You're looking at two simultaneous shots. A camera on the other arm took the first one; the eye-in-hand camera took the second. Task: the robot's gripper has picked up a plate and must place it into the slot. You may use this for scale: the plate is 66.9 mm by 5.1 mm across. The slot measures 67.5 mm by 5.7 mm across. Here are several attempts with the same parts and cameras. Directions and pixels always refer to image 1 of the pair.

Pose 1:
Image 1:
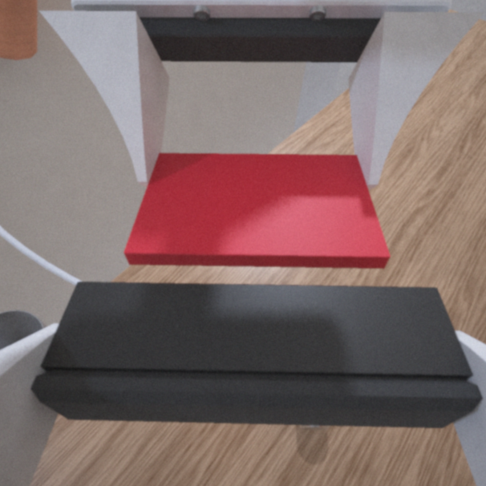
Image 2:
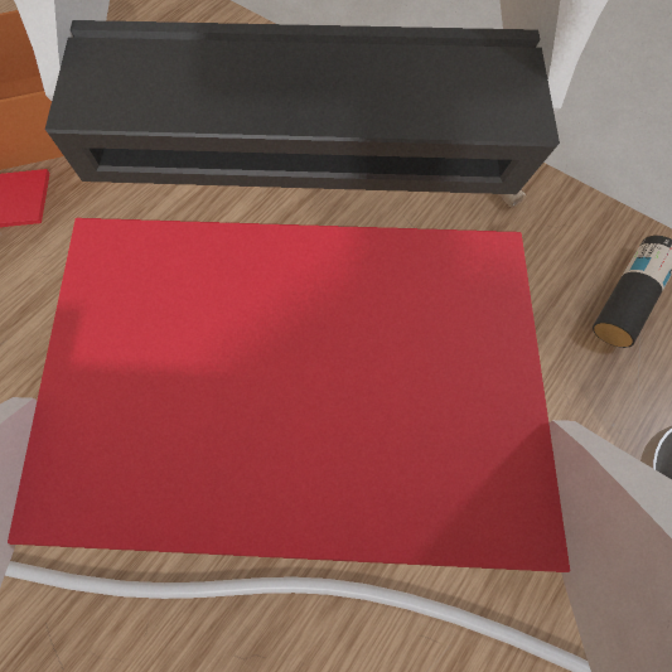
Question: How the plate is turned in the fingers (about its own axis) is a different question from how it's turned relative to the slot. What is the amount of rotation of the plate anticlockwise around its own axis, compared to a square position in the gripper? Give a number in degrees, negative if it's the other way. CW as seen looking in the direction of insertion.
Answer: 0
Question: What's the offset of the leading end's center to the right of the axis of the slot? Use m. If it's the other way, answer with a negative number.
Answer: 0.0000
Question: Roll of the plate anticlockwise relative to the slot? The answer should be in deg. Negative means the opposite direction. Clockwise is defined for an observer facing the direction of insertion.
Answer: 0
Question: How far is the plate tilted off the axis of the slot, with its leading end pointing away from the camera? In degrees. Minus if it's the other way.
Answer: 0
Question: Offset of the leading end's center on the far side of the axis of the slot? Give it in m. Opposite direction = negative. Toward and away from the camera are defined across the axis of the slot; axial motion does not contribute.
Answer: 0.0000
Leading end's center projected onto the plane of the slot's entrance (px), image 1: x=255, y=301
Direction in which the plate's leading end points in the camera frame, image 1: [-0.02, 0.74, -0.67]

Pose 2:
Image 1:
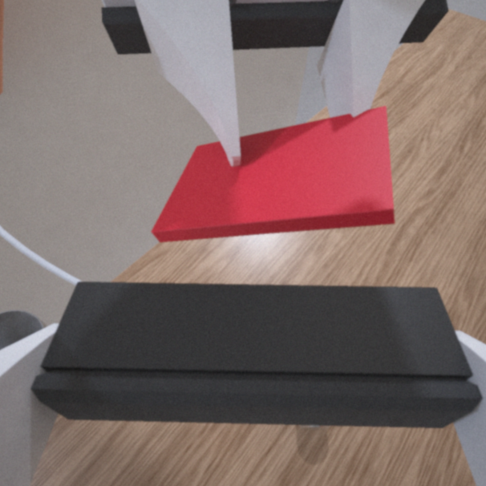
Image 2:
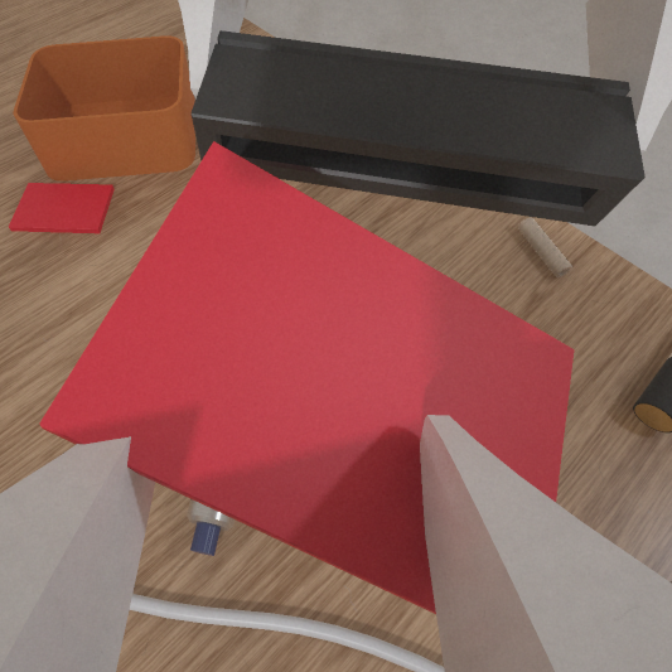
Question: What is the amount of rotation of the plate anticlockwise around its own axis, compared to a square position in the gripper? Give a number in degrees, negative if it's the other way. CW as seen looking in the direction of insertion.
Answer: -22
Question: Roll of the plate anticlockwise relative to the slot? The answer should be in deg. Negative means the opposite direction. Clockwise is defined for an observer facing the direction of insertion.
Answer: -20
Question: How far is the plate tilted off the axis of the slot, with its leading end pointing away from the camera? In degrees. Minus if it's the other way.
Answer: +2
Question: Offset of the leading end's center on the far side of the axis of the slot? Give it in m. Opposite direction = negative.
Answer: -0.0038
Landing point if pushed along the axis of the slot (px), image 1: x=255, y=292
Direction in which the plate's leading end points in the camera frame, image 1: [-0.21, 0.75, -0.62]

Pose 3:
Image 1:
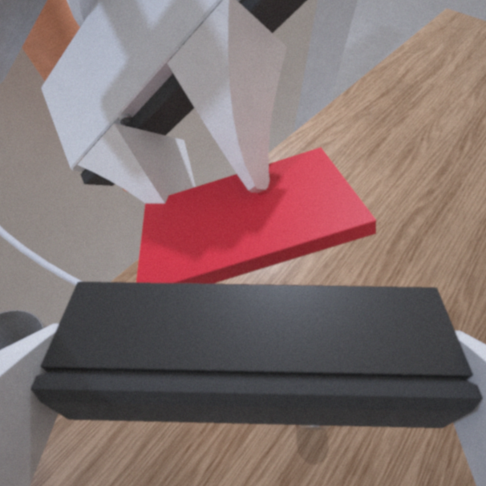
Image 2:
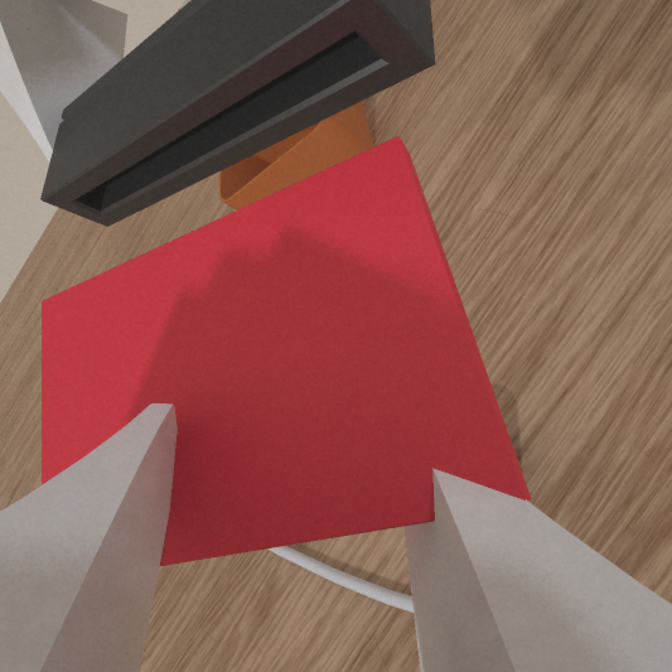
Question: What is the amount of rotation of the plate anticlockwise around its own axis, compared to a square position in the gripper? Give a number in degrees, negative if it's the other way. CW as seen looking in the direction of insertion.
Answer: +28
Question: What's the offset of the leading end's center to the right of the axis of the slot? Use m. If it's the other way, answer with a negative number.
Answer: +0.0001
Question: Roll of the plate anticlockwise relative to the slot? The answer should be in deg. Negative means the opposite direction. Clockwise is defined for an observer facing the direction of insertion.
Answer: -13
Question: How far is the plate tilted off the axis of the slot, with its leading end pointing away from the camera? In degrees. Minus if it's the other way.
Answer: -8
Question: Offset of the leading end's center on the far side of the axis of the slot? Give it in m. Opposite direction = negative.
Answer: +0.0040
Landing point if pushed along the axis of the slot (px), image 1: x=255, y=310
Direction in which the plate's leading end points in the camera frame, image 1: [0.17, 0.63, -0.75]

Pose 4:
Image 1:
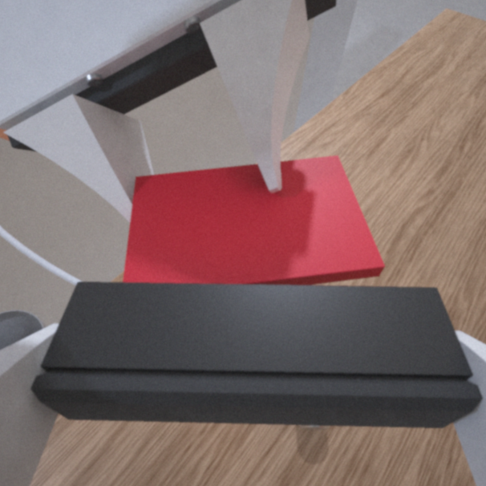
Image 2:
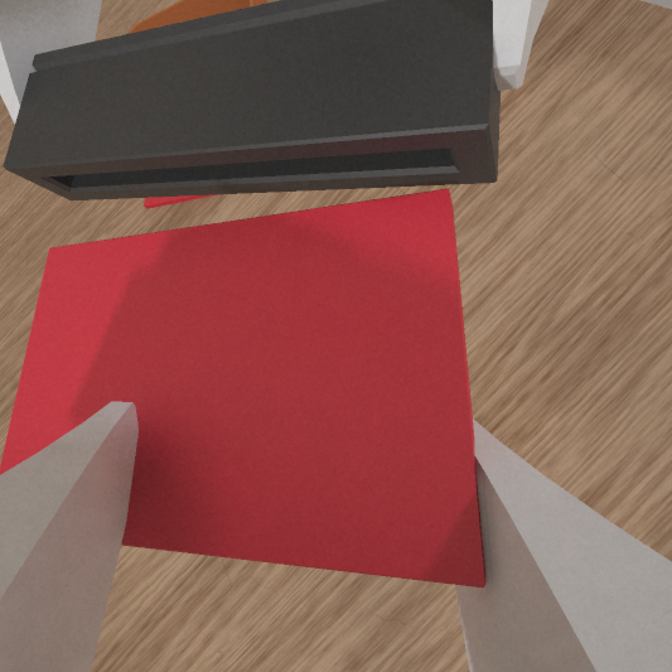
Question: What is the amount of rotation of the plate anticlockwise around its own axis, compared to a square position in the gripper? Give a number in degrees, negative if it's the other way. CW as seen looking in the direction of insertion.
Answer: +22
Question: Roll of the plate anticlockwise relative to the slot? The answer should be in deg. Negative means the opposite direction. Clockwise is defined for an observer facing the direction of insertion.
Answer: -2
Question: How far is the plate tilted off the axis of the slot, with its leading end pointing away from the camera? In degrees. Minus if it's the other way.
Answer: +5
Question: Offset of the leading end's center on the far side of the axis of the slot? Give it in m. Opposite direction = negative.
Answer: +0.0047
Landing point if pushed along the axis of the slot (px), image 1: x=255, y=311
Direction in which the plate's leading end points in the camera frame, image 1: [0.12, 0.79, -0.60]
